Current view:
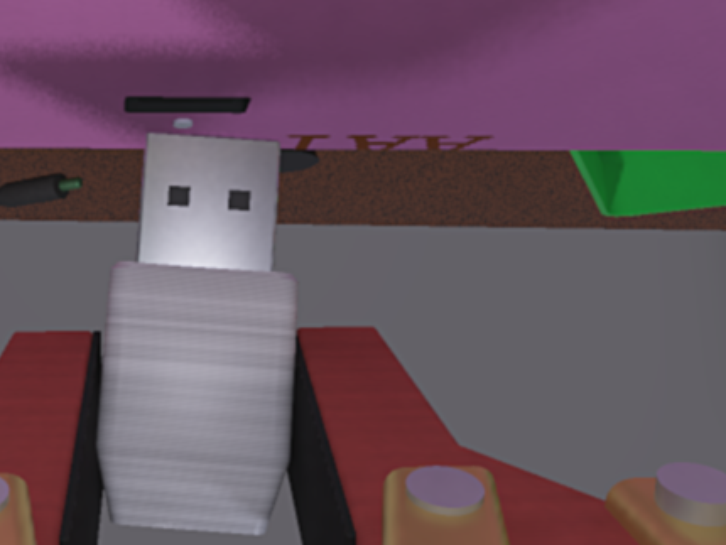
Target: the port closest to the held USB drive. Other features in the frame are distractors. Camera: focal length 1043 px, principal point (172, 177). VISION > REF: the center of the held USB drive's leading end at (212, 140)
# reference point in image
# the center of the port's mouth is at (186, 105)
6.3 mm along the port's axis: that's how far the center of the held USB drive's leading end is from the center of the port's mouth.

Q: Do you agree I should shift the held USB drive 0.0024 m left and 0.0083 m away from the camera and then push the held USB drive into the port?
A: No. Swing the held USB drive's back end 5 degrees right and 4 degrees toward the camera, pivoting on its tip. Twist it 4 degrees clockwise, as seen from its back end. Then make that move, and slide it straight in.
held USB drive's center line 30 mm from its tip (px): (189, 482)
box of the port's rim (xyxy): [123, 96, 252, 113]
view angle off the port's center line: 71 degrees
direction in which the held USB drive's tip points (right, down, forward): [0.07, -0.98, 0.19]
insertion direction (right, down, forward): [-0.01, -0.97, 0.26]
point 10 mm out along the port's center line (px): (188, 202)
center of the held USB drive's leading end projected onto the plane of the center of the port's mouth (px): (210, 74)
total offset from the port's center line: 0.0087 m
